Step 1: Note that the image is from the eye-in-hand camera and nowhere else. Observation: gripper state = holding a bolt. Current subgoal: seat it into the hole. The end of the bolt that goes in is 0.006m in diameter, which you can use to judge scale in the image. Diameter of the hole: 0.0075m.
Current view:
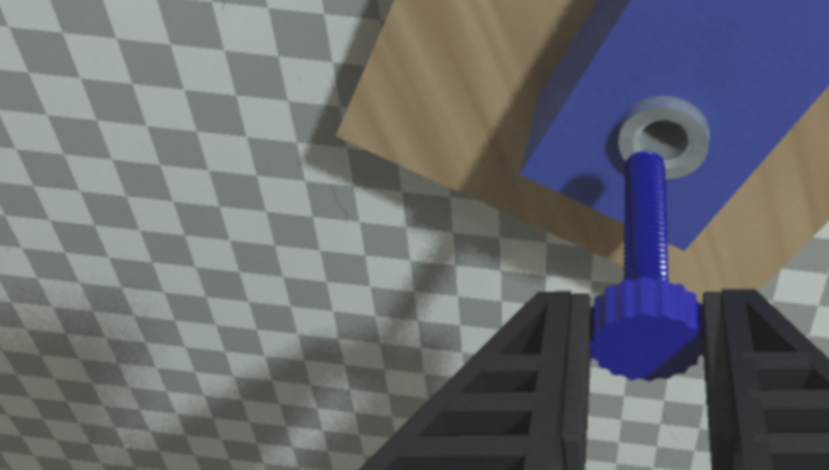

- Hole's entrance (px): (663, 144)
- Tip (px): (644, 164)
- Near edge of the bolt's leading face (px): (646, 149)
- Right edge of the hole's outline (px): (688, 147)
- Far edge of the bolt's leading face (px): (643, 178)
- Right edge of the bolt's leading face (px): (665, 165)
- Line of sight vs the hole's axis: 38.5°
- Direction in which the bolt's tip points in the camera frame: [0.01, -0.80, 0.60]
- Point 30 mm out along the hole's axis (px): (649, 288)
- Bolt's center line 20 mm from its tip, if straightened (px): (633, 263)
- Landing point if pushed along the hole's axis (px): (649, 127)
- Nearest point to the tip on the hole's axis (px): (659, 181)
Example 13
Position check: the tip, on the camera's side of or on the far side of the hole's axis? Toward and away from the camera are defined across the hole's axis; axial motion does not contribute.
Camera's side
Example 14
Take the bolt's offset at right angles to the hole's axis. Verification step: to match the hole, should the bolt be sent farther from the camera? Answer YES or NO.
YES
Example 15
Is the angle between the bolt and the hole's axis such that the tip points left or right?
Left
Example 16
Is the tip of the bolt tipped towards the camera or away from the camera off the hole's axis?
Towards
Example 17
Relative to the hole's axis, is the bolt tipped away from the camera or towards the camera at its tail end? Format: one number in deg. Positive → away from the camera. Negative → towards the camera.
4.5
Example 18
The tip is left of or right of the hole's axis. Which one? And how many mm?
2.4 mm left
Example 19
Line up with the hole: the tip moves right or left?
Right
